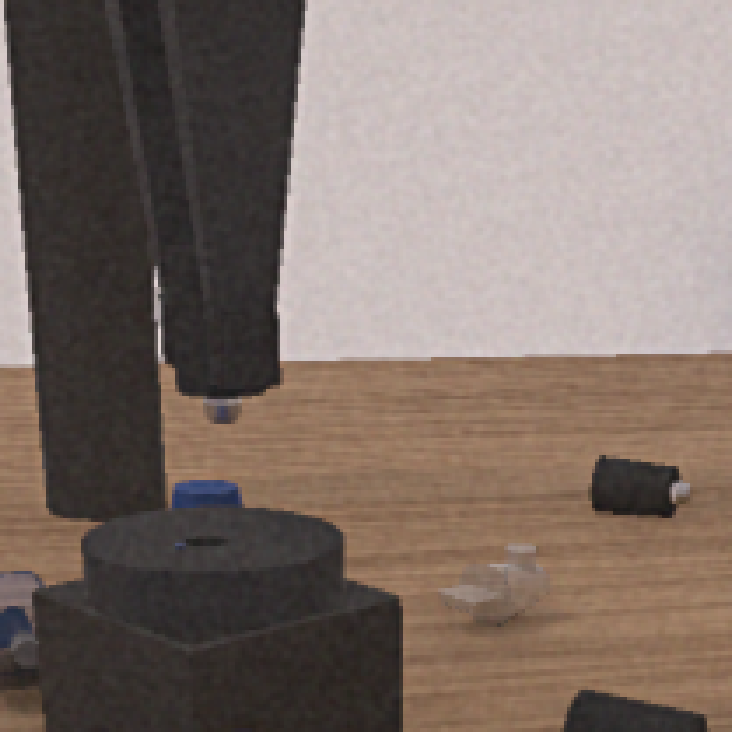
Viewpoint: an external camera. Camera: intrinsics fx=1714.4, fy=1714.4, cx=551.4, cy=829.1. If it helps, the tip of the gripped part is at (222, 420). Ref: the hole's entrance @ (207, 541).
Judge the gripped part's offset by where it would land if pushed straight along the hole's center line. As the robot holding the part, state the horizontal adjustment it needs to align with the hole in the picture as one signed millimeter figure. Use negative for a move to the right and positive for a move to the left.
+5.2 mm
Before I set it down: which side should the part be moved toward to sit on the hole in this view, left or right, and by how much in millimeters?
Left, 5.2 millimeters
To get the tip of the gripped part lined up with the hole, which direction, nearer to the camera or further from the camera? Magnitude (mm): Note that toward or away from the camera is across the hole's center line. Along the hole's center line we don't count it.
Can't tell exactly from this view: probably between 14.0 mm nearer and 0.0 mm. A closer look or another angle would help.
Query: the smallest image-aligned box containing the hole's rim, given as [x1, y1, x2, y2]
[185, 536, 228, 546]
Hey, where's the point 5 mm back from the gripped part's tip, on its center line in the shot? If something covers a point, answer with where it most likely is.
(221, 400)
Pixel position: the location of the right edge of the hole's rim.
(228, 540)
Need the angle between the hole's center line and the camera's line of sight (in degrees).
76 degrees
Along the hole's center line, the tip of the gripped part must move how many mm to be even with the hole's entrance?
27.0 mm
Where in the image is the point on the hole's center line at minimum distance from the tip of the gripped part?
(201, 429)
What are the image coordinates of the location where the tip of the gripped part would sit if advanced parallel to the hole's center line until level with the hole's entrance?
(228, 530)
